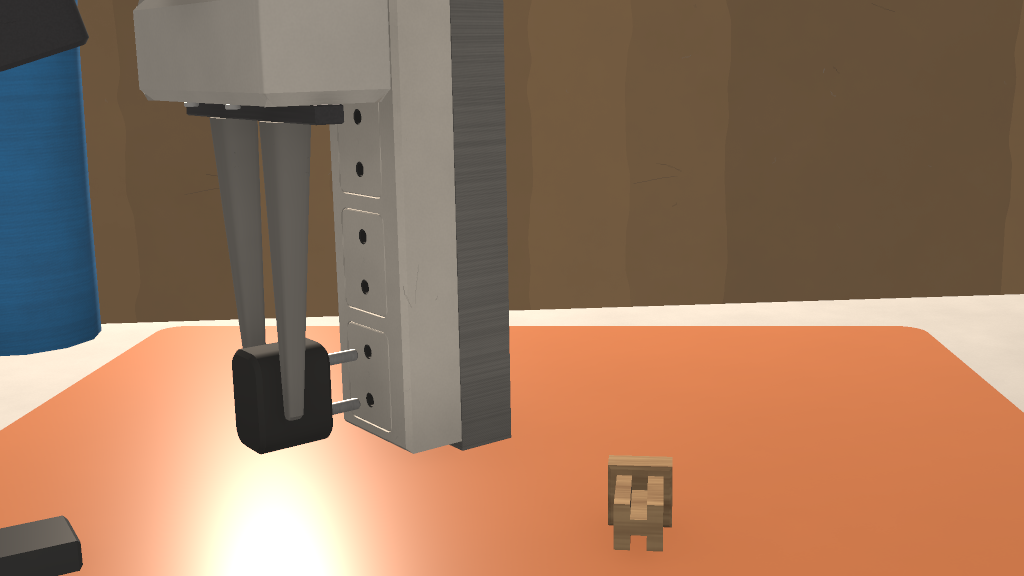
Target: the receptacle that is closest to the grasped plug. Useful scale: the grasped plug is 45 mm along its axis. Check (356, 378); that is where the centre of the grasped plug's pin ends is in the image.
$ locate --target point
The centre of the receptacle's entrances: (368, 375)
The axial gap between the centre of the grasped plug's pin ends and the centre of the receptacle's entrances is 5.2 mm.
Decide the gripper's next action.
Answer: It's lined up and straight, so push it straight in.
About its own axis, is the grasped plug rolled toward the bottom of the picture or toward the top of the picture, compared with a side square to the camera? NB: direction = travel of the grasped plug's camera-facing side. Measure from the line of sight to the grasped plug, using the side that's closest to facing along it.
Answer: down
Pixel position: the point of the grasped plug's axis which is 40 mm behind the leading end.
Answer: (258, 399)
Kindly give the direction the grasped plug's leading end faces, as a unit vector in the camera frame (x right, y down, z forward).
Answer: [0.79, -0.14, 0.60]
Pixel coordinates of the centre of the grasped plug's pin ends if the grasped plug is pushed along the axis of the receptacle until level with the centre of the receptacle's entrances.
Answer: (369, 376)
